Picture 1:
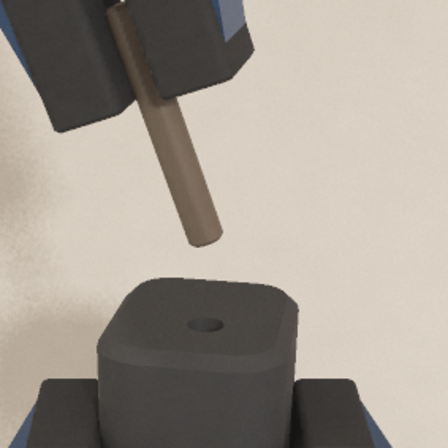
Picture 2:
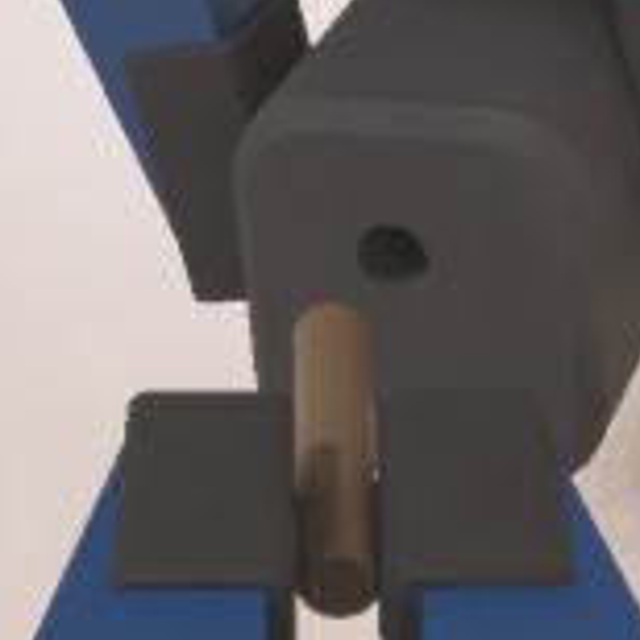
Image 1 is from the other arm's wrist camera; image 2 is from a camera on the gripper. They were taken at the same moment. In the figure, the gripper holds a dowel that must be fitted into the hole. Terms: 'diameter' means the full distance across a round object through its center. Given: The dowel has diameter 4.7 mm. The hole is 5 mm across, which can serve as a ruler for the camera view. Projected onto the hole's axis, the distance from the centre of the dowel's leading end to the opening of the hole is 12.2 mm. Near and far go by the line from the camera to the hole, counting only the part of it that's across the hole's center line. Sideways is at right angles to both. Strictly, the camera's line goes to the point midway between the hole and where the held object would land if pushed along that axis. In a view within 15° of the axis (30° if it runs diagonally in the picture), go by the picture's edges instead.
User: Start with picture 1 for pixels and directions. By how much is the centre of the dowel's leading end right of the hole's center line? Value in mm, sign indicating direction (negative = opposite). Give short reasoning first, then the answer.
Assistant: Tip at (207, 241), hole at (205, 324)
Gap along the axis ≈ 12.2 mm
Pushed straight in, it lands at (205, 327)
Its miss has a component of 0.0 px left
Scale that way ≈ 7.41 px/mm
Offset = 0.0 / 7.41 = 0.0 mm
Final answer: 0.0
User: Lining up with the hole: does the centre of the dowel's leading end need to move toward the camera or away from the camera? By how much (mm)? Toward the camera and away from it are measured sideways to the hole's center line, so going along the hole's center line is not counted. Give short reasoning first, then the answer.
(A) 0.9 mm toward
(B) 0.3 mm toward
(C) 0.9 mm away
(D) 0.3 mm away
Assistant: Picture 1: tip at (207, 241), hole at (205, 324)
Picture 2: tip at (331, 333), hole at (391, 257)
Let g be the gap along the axis, d the offset away from picture 1's camera, and s the offset to the right in picture 1
s ≈ 0.0 mm
In picture 1 it looks 10.8 mm out along the axis: 0.92 g + 0.4 d = 10.8
In picture 2 it looks -0.6 mm across the axis (right is positive): 0.67 d - 0.74 s = -0.6
Solving: g = 12.1 mm, d = -0.9 mm
Final answer: C
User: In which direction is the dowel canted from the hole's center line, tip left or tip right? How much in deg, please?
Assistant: Right, 20°
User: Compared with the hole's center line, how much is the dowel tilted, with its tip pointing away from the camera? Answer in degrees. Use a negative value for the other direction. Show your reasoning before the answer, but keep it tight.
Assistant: If it were straight, the dowel would be seen about 71° from end-on
It's seen about 73° from end-on
Its back end leans 73 - 71 = 2° away from the camera, so its tip points toward the camera
Final answer: -2
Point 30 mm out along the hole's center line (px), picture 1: (209, 98)
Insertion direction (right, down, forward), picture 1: [-0.01, 0.88, 0.47]
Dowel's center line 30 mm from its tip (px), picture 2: (339, 581)
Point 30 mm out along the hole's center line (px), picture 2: (236, 492)
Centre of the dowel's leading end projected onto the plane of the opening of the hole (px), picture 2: (389, 246)
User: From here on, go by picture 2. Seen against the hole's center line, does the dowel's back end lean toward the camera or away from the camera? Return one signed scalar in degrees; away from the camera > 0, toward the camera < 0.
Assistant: -13
